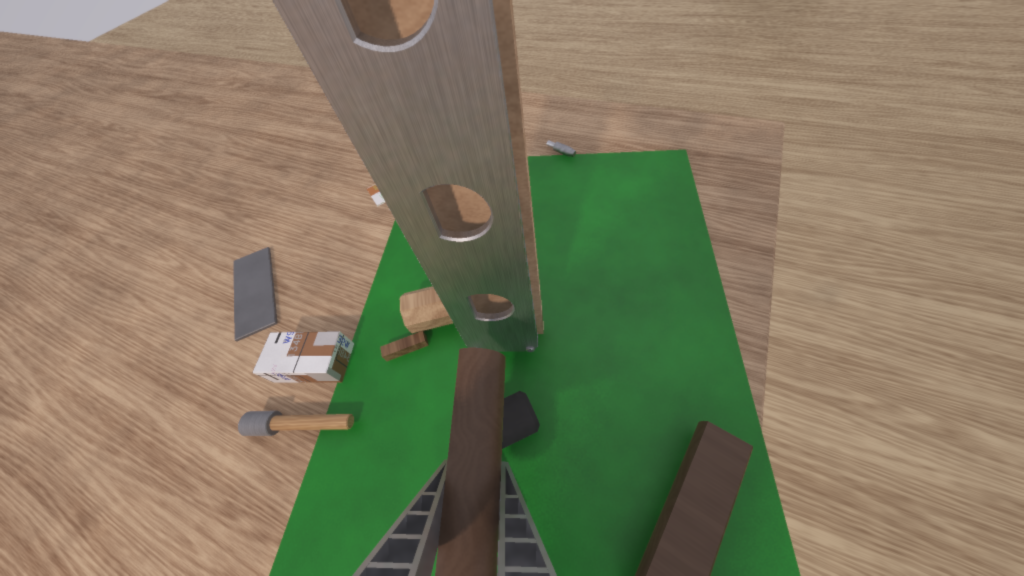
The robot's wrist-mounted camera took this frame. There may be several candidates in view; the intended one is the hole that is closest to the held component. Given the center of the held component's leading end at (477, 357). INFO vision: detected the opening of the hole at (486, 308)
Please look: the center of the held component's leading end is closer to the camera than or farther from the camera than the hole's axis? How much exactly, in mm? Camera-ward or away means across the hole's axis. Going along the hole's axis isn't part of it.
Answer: Closer, 1.6 mm

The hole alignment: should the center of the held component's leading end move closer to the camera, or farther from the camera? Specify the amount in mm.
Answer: Farther, 1.6 mm

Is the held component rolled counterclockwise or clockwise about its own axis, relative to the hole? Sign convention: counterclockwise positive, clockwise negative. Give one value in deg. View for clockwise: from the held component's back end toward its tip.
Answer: -9

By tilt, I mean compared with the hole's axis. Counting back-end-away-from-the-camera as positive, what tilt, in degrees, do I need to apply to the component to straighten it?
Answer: -3 degrees

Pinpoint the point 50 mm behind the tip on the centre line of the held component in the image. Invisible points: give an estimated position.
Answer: (468, 470)

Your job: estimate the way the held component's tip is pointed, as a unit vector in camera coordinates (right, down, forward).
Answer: [0.03, -0.87, 0.49]

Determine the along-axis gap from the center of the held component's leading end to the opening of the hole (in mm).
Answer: 28.9 mm

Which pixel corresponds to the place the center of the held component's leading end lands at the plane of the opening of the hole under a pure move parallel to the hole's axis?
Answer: (481, 306)
